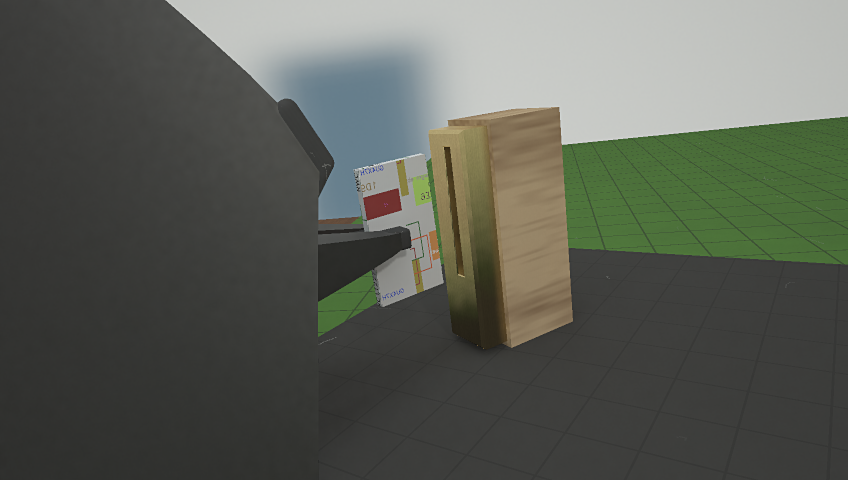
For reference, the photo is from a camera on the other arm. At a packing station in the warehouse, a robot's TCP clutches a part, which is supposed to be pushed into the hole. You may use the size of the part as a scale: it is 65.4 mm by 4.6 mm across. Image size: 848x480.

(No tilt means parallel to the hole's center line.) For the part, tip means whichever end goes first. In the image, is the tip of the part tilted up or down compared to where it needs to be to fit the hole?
up
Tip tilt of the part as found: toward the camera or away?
As found, the tip is tilted 3° away from the camera.
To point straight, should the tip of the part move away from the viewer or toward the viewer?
toward
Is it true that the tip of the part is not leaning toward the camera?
Yes
